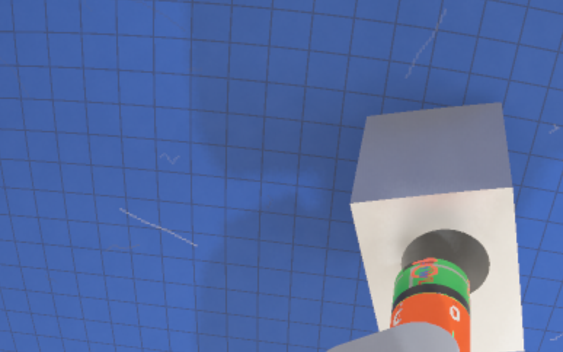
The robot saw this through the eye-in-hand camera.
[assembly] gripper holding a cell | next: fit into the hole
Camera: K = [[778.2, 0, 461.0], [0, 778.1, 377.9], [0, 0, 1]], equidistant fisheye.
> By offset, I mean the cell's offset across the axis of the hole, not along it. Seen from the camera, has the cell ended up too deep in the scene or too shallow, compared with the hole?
Too deep

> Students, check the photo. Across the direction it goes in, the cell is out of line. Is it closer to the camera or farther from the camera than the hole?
Farther

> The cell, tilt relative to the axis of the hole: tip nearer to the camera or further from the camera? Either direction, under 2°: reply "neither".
neither

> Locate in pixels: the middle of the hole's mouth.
(445, 265)

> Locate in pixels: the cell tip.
(432, 287)

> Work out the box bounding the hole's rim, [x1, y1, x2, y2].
[401, 229, 489, 299]

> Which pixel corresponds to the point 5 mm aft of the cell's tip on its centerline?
(431, 304)

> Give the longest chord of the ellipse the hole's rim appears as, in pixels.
89

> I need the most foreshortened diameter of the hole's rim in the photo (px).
70

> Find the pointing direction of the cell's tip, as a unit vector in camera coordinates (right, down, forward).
[0.00, -0.71, 0.70]

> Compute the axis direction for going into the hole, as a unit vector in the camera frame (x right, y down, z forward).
[-0.01, -0.71, 0.70]

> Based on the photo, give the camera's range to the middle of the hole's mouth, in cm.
15.1 cm

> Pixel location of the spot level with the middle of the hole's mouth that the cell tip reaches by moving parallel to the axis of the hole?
(432, 268)

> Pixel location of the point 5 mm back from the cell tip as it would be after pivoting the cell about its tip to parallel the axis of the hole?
(431, 304)
